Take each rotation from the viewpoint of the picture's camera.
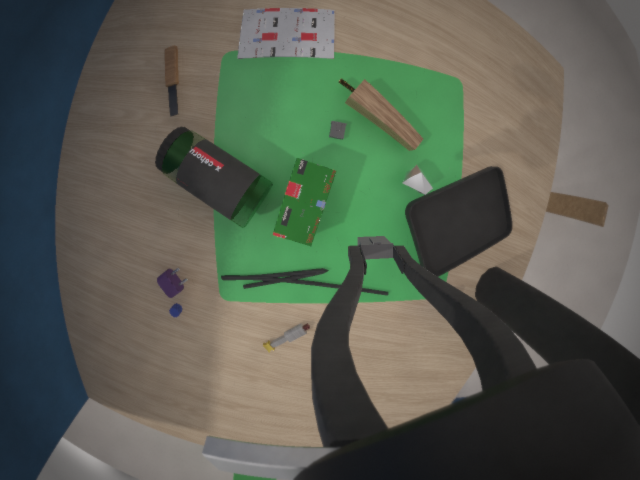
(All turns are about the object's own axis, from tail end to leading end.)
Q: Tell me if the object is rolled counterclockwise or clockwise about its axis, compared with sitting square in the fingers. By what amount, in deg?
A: 2.4° counterclockwise

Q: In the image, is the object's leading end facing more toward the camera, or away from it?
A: Away
